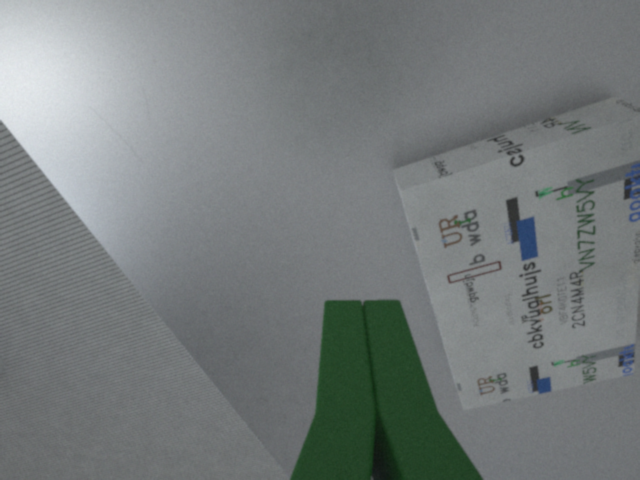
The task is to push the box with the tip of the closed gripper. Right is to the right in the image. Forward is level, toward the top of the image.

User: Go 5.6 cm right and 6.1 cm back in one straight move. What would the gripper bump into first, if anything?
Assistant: Nothing
